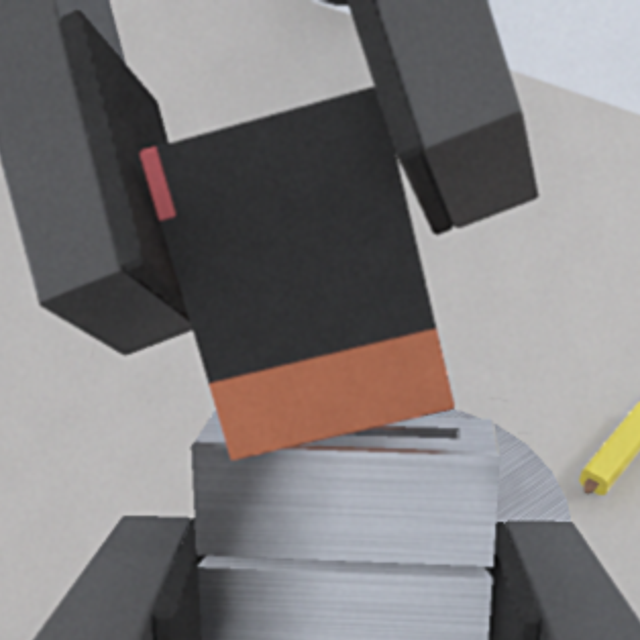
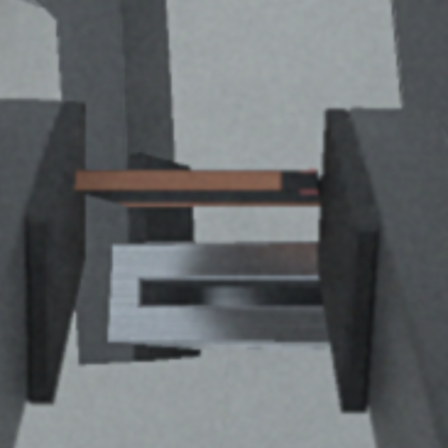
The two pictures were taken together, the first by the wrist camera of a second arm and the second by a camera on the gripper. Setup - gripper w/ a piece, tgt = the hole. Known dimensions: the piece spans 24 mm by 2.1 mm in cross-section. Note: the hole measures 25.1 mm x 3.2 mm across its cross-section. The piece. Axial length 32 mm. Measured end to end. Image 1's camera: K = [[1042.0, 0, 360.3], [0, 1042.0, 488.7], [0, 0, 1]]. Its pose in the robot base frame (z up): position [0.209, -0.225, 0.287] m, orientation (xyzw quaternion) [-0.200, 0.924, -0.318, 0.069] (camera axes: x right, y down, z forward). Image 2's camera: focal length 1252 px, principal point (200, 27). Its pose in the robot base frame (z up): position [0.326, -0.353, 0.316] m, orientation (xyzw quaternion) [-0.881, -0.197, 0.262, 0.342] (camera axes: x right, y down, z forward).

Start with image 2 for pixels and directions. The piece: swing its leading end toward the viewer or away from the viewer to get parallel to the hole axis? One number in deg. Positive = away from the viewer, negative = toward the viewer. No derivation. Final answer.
-16.1

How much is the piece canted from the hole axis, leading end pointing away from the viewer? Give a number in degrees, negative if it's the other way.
16.1

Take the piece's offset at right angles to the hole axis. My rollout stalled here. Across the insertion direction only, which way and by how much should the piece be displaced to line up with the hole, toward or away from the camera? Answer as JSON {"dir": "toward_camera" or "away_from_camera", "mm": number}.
{"dir": "toward_camera", "mm": 3.2}

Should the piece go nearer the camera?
Yes

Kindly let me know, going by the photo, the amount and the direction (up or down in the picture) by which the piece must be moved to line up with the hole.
Down, 10.6 mm
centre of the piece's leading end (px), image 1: (342, 433)
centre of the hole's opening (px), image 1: (348, 429)
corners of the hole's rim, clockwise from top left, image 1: (243, 422), (457, 429), (457, 437), (238, 430)
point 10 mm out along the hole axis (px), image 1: (349, 345)
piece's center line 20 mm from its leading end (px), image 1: (291, 242)
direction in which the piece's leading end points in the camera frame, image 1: [0.25, 0.93, 0.27]
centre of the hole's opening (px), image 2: (234, 292)
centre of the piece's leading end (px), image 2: (225, 198)
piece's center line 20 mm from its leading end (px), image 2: (207, 187)
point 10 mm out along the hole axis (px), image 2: (203, 286)
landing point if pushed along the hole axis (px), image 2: (234, 201)
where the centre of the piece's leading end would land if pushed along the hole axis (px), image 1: (342, 463)
